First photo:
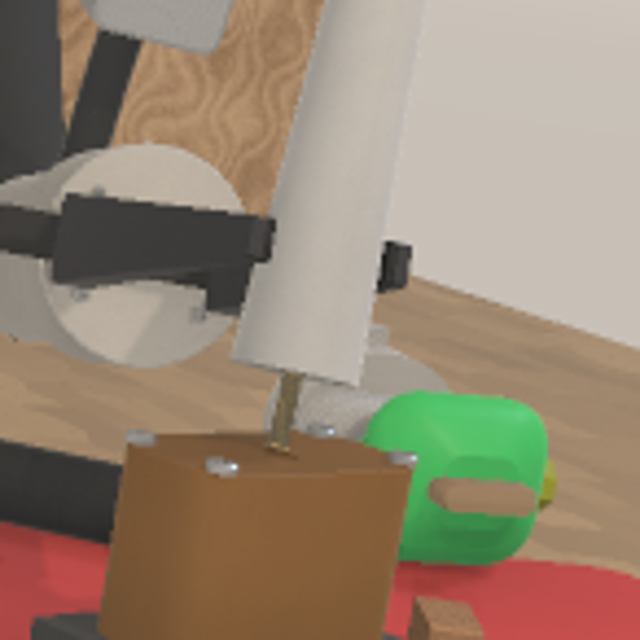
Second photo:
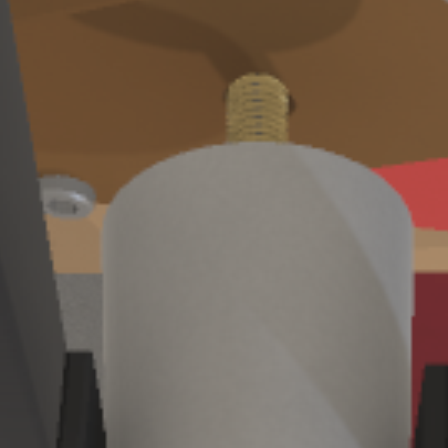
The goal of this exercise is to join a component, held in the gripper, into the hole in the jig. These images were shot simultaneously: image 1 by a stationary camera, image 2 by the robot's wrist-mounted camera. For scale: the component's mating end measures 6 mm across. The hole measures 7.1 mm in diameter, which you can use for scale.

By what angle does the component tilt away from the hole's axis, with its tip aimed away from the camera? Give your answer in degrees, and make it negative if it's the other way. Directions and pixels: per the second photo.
11
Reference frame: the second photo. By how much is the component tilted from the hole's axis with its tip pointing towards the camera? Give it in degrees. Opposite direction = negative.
-11
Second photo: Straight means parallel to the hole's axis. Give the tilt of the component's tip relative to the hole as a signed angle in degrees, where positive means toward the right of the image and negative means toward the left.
-6°
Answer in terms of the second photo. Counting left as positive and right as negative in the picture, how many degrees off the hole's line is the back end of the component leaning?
-6°
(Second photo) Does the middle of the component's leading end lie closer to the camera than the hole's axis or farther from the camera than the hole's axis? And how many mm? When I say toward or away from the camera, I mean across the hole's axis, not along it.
3.2 mm closer
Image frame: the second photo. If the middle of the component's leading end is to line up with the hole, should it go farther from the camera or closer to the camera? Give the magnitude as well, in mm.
3.2 mm farther
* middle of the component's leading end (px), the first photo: [277, 448]
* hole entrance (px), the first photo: [281, 454]
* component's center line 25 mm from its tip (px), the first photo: [301, 339]
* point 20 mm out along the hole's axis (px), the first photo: [296, 367]
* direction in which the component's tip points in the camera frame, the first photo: [-0.22, 0.98, 0.00]
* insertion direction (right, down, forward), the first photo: [-0.14, 0.97, 0.20]
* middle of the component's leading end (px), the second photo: [257, 92]
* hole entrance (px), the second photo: [258, 102]
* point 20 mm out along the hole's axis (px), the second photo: [234, 290]
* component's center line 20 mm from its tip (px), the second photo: [257, 266]
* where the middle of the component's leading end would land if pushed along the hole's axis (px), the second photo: [258, 85]
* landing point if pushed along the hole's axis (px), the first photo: [276, 450]
